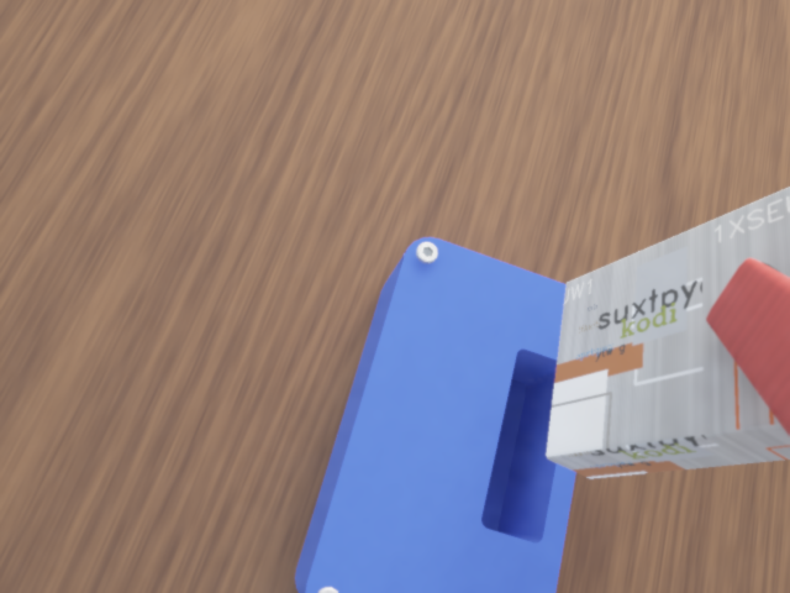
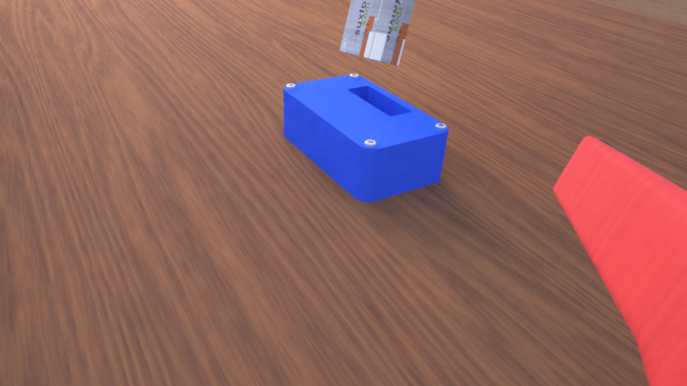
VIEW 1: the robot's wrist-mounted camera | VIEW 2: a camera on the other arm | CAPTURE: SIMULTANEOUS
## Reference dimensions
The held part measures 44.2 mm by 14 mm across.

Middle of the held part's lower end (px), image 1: [577, 375]
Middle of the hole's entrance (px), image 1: [529, 441]
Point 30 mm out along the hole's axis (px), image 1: [588, 430]
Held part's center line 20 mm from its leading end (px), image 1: [651, 355]
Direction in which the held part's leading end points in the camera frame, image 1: [-0.53, 0.30, 0.79]
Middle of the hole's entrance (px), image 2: [378, 100]
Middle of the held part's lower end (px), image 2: [367, 58]
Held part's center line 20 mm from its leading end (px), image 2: [376, 24]
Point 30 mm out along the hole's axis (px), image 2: [382, 51]
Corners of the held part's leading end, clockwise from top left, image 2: [338, 50], [356, 55], [399, 66], [380, 61]
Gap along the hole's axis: 21.9 mm
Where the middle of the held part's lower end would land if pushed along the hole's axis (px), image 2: [365, 92]
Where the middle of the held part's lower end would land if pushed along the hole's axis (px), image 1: [537, 390]

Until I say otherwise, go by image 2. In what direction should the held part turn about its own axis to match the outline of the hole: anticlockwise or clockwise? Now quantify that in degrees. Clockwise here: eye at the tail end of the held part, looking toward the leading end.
1° anticlockwise

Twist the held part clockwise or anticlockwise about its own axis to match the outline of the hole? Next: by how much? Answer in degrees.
1° anticlockwise

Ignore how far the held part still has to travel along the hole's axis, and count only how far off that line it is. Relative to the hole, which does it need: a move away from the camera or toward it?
toward

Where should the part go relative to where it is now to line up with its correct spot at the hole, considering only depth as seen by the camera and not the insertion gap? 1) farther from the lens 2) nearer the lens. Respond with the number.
2

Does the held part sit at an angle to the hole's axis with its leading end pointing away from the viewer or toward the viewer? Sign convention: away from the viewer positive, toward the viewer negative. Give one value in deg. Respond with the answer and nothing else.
-17

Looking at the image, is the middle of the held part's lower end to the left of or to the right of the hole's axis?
Left

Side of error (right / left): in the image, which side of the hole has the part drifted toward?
Left

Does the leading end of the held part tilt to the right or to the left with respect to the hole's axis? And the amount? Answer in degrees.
9° left

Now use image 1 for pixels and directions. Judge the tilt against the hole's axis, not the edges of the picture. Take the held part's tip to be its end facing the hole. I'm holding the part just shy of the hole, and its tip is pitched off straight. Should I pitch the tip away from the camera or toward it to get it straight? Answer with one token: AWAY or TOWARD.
AWAY
